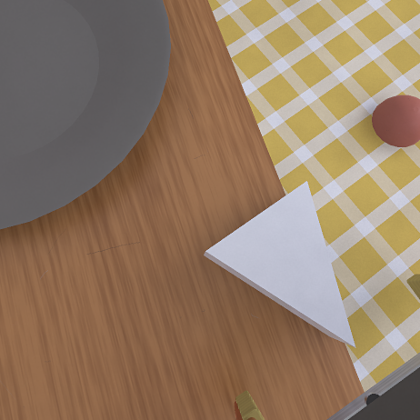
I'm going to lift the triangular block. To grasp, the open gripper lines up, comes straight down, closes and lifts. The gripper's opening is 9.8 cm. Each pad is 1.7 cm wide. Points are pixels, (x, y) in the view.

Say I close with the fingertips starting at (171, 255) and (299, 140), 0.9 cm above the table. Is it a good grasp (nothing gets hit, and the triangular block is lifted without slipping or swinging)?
No
